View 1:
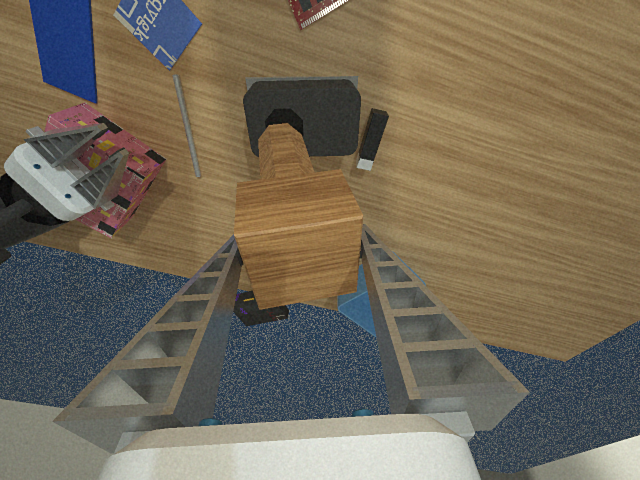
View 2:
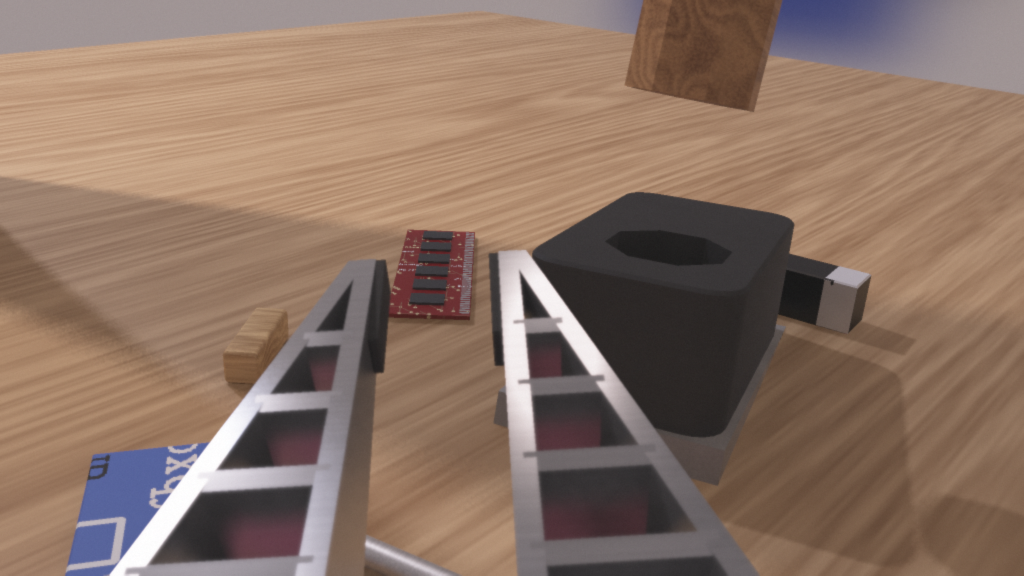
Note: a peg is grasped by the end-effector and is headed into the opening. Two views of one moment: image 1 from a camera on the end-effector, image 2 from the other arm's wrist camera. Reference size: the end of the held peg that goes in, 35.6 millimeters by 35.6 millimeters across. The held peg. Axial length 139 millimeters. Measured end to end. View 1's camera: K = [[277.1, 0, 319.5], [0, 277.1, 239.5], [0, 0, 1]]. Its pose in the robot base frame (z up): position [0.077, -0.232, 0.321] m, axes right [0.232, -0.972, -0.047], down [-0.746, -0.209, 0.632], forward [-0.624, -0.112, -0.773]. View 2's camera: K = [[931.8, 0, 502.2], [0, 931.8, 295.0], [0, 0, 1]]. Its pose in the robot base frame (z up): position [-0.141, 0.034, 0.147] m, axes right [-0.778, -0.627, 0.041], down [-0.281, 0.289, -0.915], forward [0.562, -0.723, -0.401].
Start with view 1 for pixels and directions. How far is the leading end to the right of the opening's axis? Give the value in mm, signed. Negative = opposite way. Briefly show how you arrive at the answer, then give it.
Leading end at (281, 145), opening at (284, 128)
Gap along the axis ≈ 44.4 mm
Pushed straight in, it lands at (284, 128)
Its miss has a component of 0.0 px to the left
Scale that way ≈ 1.06 px/mm
Offset = 0.0 / 1.06 = 0.0 mm
Answer: 0.0
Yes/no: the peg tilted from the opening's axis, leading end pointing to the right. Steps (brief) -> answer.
Leading end at (281, 145)
50 mm back along its center line: (287, 175)
If it were straight, that would be at (276, 172)
The difference has a component of 11.3 px to the right
At about 1.45 px/mm, that's 11.3 / 1.45 = 7.8 mm
Its tail end leans asin(7.8 / 50) = 9° that way, so its leading end points to the left
Answer: No
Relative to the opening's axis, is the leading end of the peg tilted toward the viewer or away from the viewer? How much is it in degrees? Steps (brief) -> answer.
Leading end at (281, 145)
50 mm back along its center line: (287, 175)
If it were straight, that would be at (276, 172)
The difference has a component of 1.5 px away from the viewer
At about 1.31 px/mm, that's 1.5 / 1.31 = 1.1 mm
Its tail end leans asin(1.1 / 50) = 1° that way, so its leading end points toward the viewer
Answer: 1 degree toward
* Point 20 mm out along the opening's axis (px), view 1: (283, 135)
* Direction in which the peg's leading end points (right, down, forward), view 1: [-0.18, -0.67, 0.72]
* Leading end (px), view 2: (689, 98)
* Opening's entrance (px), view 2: (668, 246)
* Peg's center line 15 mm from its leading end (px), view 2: (702, 45)
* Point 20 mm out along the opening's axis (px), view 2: (677, 182)
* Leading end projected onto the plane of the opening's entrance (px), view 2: (668, 246)
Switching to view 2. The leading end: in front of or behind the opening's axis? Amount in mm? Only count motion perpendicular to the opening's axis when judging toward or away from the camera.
0.0 mm
